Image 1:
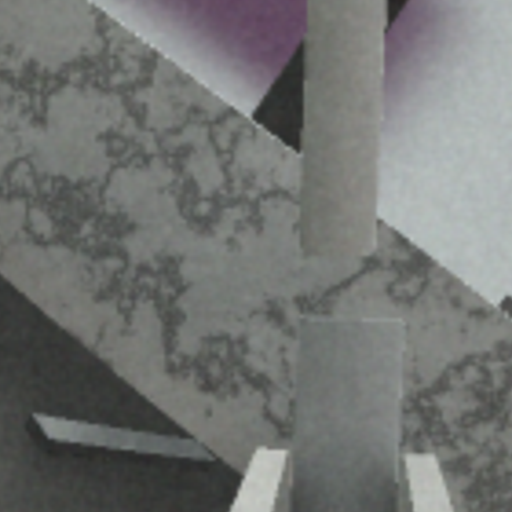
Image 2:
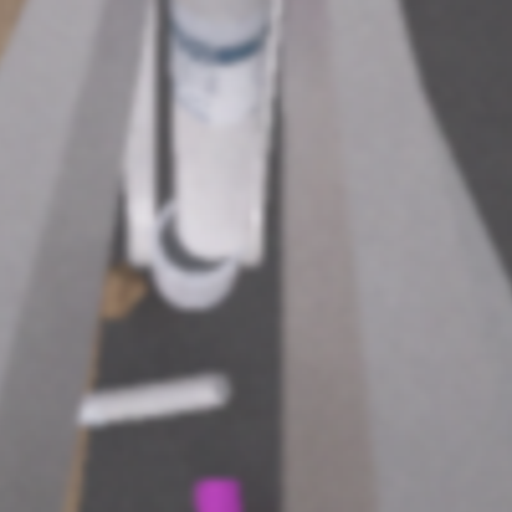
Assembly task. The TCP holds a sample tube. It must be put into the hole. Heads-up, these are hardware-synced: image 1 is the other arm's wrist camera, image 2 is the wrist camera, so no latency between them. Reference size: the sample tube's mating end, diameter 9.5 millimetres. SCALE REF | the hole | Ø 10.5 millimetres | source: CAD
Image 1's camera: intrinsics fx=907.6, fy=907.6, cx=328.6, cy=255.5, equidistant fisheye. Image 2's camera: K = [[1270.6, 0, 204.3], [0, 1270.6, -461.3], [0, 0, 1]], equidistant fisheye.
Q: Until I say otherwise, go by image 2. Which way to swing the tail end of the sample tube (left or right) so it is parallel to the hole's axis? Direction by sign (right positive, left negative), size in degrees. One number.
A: 0.4

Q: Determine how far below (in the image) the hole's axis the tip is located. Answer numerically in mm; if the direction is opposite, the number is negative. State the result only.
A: -0.3

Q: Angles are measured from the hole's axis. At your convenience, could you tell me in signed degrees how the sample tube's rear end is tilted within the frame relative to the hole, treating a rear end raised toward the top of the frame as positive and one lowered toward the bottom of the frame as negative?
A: +13.2°
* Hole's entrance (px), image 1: [351, 317]
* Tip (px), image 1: [336, 252]
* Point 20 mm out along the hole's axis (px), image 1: [357, 157]
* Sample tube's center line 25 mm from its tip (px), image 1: [344, 48]
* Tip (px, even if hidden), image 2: [213, 228]
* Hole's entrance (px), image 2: [197, 238]
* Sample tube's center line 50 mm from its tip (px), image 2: [220, 48]
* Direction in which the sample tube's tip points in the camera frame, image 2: [-0.01, 0.80, 0.61]
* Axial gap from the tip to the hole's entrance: 8.0 mm
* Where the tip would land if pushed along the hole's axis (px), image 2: [212, 236]
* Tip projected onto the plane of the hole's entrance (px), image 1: [334, 317]
